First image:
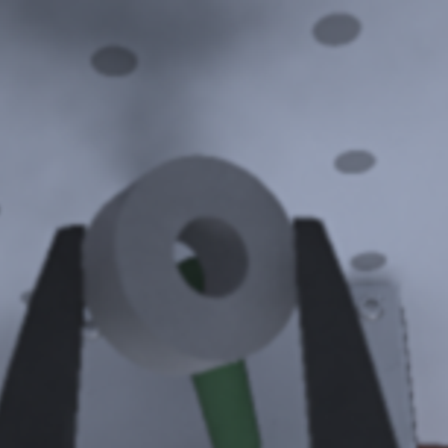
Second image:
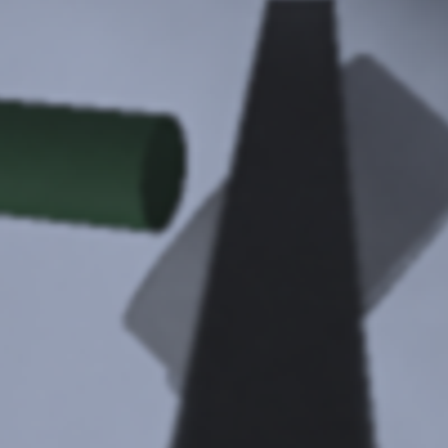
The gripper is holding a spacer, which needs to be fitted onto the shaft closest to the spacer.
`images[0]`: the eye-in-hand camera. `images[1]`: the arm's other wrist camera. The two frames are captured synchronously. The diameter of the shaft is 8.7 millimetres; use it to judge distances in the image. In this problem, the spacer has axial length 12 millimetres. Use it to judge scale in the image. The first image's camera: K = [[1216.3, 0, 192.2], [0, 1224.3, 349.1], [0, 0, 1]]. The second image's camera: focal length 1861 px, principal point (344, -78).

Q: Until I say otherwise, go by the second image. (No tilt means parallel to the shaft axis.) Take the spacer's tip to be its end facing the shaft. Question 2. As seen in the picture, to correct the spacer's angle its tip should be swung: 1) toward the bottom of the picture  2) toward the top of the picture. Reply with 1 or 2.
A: 1
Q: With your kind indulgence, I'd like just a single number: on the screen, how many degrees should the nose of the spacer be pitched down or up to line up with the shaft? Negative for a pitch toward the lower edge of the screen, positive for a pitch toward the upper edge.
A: -36°
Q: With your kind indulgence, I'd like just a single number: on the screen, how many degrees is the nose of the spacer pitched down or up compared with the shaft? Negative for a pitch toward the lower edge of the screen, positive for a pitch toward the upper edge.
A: +36°
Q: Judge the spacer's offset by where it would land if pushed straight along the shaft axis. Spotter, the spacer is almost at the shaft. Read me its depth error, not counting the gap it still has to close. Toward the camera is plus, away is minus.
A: +4.3 mm
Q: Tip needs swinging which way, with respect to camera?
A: Away from the camera.
